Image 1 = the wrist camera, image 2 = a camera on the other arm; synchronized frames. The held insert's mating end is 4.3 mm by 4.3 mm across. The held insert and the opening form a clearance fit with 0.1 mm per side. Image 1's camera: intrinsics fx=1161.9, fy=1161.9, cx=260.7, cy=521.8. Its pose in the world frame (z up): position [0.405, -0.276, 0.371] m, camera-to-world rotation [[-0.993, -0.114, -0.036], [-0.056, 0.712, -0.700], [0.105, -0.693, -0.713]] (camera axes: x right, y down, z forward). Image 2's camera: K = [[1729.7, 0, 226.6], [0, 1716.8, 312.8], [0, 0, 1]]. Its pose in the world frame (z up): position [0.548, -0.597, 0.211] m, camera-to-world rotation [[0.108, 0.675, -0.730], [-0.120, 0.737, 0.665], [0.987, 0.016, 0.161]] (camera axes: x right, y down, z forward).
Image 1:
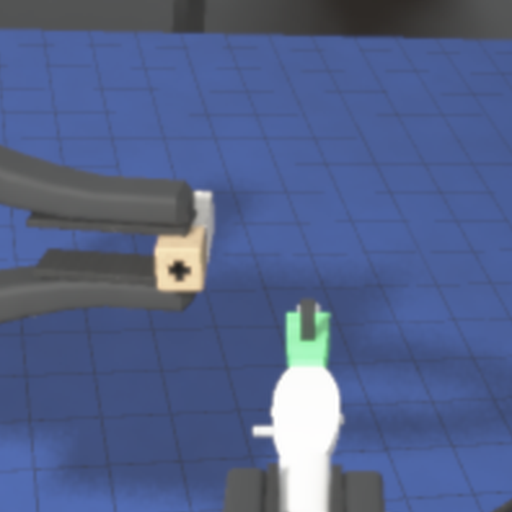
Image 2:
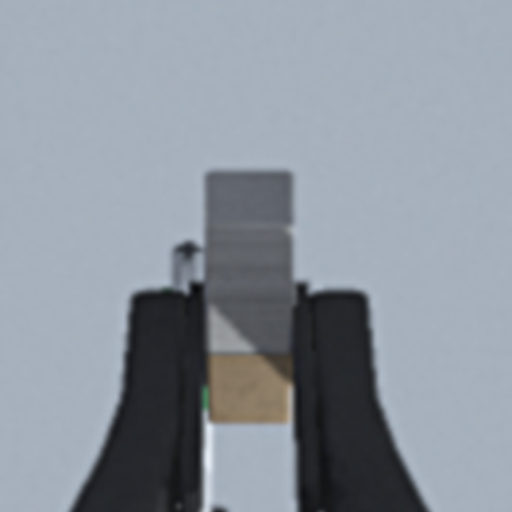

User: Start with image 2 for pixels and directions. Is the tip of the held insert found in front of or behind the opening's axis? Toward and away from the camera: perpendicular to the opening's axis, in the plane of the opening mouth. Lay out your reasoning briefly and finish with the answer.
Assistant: Image 2: tip at (188, 249), opening at (249, 397)
Image 1: tip at (308, 306), opening at (179, 270)
Let g be the gap along the axis, d the offset away from image 2's camera, and s the offset to the right in image 2
s ≈ -6.6 mm
In image 2 it looks -17.8 mm out along the axis: 0.7 g - 0.71 d - 0.02 s = -17.8
In image 1 it looks 26.0 mm across the axis (right is positive): 0.98 d - 0.22 s = 26.0
Solving: g = -0.2 mm, d = 25.0 mm
Answer: behind

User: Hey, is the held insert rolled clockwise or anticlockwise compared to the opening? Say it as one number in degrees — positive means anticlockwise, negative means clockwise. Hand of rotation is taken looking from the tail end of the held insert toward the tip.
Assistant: 1

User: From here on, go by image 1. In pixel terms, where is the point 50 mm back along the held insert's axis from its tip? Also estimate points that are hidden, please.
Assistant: (305, 452)

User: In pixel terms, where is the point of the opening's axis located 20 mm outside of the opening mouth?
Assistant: (168, 320)

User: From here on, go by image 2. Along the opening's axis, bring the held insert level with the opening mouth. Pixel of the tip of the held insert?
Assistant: (188, 248)

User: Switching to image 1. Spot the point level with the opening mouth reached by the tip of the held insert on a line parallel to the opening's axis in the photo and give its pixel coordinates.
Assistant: (308, 306)
